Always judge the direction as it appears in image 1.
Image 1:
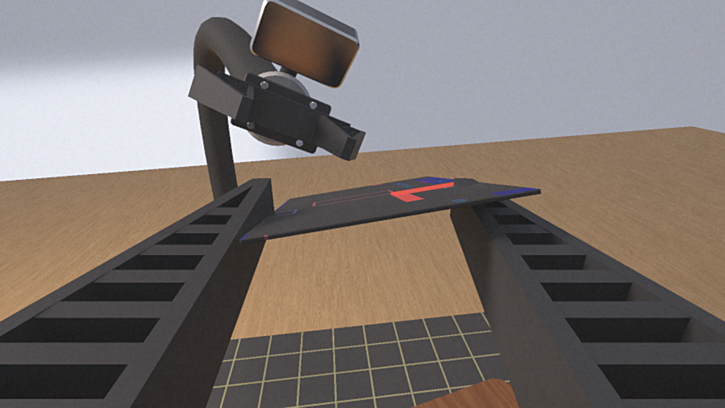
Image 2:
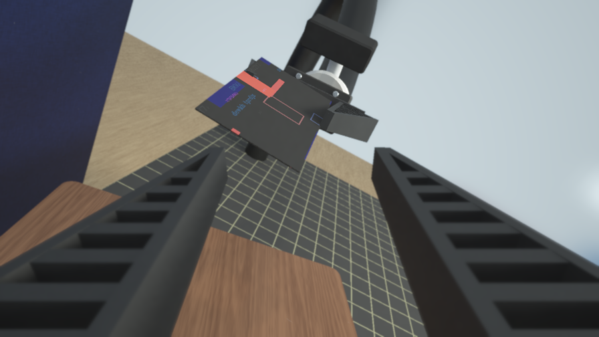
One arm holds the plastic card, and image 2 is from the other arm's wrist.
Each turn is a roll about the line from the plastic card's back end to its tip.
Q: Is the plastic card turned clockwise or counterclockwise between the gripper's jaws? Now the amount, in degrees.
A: Counterclockwise, 9°
